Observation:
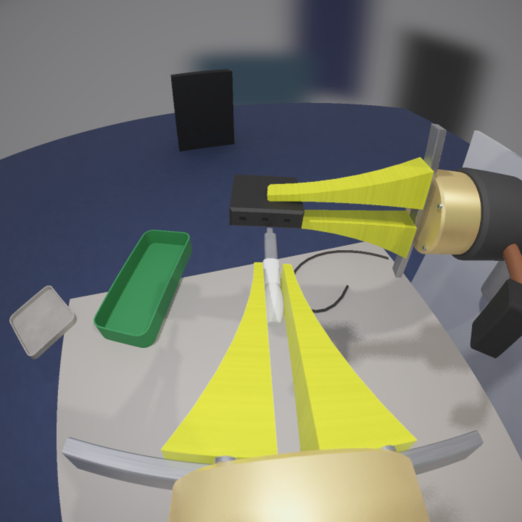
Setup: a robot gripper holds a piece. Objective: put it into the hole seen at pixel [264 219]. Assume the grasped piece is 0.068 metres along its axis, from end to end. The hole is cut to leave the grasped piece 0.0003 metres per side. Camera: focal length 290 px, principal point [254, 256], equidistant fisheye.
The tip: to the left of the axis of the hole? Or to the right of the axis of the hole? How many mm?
Right, 2.7 mm

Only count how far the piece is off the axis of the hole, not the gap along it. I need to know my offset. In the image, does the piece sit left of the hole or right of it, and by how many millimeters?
Right of it, 2.7 mm

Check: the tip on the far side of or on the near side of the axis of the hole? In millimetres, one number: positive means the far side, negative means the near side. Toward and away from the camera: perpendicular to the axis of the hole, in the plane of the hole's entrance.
6.0

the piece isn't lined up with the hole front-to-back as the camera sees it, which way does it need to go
forward, toward the camera

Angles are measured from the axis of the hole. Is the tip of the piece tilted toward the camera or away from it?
toward

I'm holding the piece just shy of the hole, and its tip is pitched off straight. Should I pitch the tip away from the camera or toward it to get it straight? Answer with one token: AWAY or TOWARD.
AWAY

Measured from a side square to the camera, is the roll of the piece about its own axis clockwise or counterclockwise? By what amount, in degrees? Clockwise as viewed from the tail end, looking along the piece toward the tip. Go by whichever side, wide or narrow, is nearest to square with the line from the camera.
Hard to tell from this view: probably between 35° clockwise and 12° counterclockwise. I'd look again from closer, or from another side.

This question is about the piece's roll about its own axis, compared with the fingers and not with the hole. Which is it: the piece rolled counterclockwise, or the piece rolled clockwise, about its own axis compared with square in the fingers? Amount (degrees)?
Hard to tell from this view: somewhere between 26° clockwise and 21° counterclockwise. A closer look or another angle would help.

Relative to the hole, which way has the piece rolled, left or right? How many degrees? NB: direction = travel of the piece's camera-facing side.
Can't tell exactly from this view: somewhere between 39° left and 8° right. I'd look again from closer, or from another side.

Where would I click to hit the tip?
[269, 229]

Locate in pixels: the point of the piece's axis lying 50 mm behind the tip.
[272, 293]

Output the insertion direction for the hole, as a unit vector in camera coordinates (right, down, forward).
[0.01, -0.68, 0.74]

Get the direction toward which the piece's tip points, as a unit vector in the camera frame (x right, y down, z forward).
[0.01, -0.70, 0.72]

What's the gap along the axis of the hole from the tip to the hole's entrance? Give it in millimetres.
1.9 mm

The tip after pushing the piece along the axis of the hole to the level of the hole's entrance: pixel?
[269, 227]
